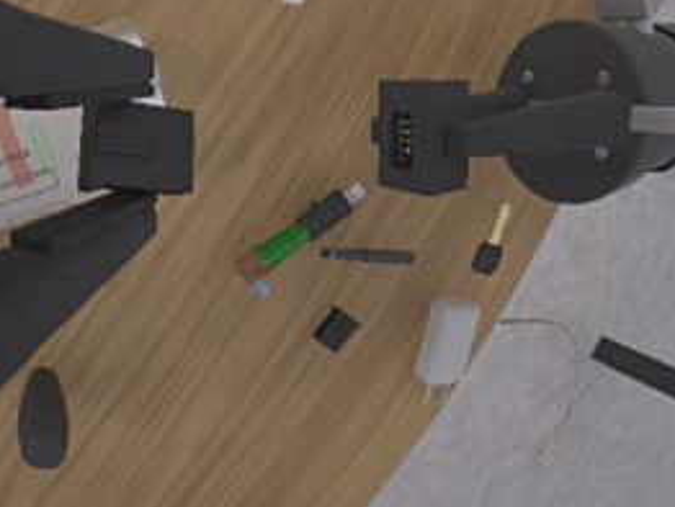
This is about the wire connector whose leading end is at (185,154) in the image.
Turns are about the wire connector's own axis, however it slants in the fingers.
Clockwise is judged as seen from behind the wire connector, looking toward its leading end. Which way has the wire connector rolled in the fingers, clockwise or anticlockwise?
Anticlockwise
